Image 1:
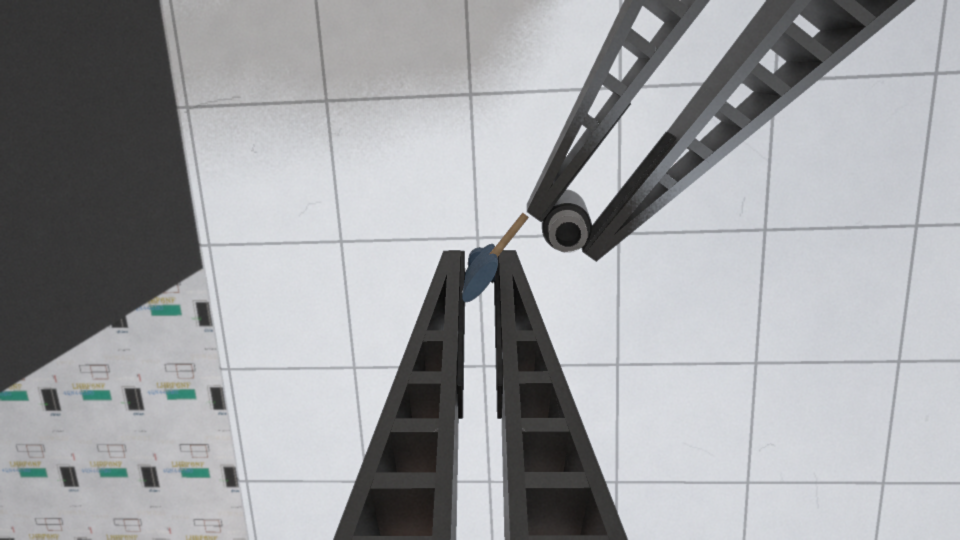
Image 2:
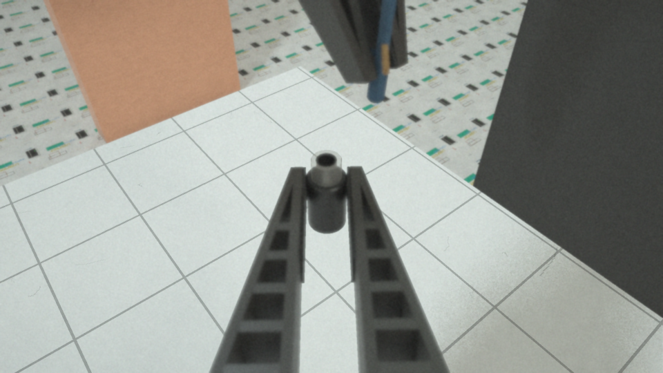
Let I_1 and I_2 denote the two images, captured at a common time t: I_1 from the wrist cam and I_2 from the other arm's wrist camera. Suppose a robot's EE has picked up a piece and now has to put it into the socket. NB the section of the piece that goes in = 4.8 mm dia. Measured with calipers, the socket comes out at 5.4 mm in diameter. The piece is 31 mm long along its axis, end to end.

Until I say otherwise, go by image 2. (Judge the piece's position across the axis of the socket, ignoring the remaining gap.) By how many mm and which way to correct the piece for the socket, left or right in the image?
12.6 mm left
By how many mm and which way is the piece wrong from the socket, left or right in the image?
12.6 mm right
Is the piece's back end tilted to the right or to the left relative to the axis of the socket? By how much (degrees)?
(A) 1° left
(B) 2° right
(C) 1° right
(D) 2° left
B
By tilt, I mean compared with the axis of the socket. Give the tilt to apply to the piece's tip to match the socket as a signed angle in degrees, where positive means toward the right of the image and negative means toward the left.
+2°
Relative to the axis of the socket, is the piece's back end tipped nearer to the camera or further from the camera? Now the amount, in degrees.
nearer, 10°
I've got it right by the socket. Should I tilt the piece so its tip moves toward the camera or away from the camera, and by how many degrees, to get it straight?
Tip toward the camera, 10°
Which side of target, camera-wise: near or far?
Far.
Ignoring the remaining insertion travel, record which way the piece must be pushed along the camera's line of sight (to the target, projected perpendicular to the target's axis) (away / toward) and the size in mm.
Toward, 13.6 mm
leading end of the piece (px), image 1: [479, 258]
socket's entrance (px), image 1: [568, 234]
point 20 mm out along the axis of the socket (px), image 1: [573, 260]
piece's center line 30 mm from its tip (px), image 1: [480, 281]
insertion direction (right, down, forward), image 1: [0.07, -0.29, 0.95]
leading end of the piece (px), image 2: [375, 97]
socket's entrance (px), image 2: [326, 159]
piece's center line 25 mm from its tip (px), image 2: [387, 15]
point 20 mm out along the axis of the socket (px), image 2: [325, 95]
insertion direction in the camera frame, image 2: [0.00, 0.72, 0.70]
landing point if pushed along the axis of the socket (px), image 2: [373, 129]
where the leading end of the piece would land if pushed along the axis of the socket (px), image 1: [483, 245]
